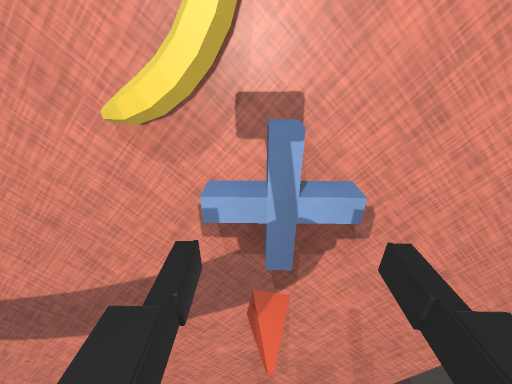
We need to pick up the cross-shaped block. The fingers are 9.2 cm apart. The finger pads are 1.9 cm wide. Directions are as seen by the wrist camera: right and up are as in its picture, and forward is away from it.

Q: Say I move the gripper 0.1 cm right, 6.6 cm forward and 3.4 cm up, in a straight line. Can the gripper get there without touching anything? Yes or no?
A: No
